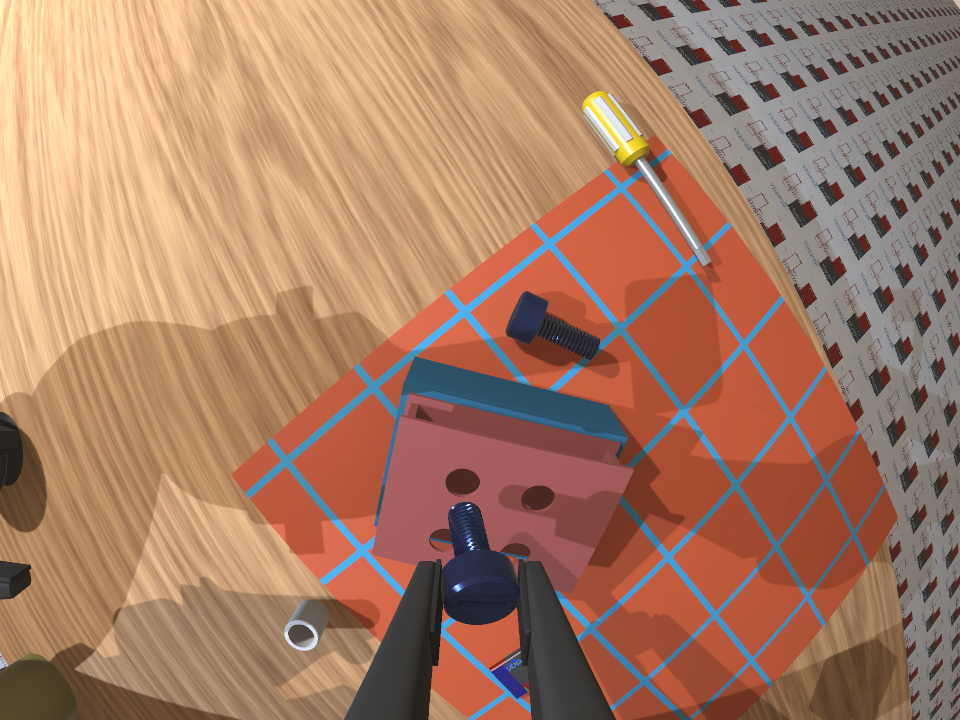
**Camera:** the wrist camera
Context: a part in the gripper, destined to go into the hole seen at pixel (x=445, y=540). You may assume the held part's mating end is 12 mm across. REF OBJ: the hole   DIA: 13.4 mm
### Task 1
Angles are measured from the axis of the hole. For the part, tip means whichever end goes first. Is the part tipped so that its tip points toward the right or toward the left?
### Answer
Its tip points toward the left.
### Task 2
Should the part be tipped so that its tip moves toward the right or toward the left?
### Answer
Its tip should move toward the right.
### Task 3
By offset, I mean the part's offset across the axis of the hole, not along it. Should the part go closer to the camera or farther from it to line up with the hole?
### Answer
Farther
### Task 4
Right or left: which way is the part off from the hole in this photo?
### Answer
It's off to the right.
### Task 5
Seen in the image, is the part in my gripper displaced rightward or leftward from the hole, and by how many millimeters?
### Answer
Rightward, 6 mm
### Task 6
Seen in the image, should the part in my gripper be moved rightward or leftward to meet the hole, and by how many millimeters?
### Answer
Leftward, 6 mm
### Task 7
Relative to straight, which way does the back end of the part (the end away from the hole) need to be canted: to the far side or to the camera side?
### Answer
Camera side
